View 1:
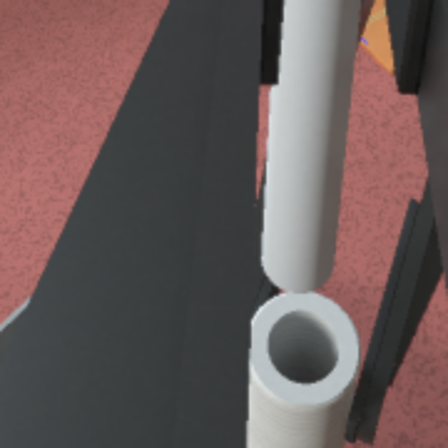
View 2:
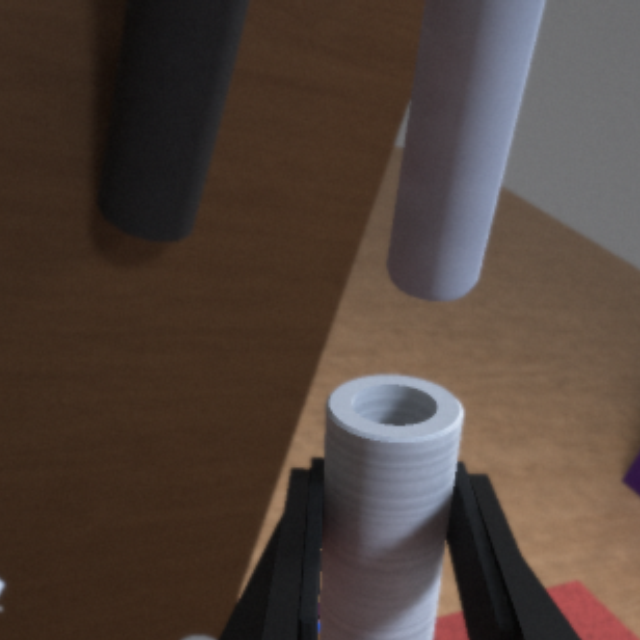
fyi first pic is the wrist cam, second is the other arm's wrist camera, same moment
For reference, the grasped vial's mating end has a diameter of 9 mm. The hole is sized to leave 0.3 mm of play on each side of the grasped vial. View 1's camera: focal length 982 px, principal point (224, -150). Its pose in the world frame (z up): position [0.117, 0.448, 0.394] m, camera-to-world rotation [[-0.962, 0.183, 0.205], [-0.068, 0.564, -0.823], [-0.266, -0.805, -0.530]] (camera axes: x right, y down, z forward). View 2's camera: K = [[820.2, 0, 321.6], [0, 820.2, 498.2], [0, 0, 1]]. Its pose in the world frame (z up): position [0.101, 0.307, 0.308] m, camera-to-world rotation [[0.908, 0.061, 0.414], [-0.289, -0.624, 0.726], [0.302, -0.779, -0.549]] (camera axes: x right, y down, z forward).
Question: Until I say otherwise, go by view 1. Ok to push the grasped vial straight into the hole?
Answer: Not yet. Swing the grasped vial's rear end 12 degrees nearer to the camera, pivoting on its tip. Move the grasped vial 2 mm to the right and 3 mm nearer to the camera. Then push it straight in.
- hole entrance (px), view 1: (303, 346)
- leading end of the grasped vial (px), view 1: (297, 265)
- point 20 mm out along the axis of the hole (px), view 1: (311, 271)
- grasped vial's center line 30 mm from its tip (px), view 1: (312, 78)
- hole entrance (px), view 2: (394, 404)
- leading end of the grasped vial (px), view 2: (430, 278)
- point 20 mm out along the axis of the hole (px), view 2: (409, 222)
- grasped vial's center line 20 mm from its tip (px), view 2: (473, 59)
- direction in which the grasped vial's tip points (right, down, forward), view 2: [-0.07, 0.68, 0.73]
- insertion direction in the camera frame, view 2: [-0.02, 0.82, 0.57]
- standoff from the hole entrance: 15 mm
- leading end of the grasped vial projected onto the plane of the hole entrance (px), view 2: (417, 415)
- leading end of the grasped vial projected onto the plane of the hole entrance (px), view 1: (292, 322)
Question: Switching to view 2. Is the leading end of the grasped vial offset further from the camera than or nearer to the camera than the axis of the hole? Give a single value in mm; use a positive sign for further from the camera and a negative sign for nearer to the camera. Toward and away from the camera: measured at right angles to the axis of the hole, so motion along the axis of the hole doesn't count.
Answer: -2
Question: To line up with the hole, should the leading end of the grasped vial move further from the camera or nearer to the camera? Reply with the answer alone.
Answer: further
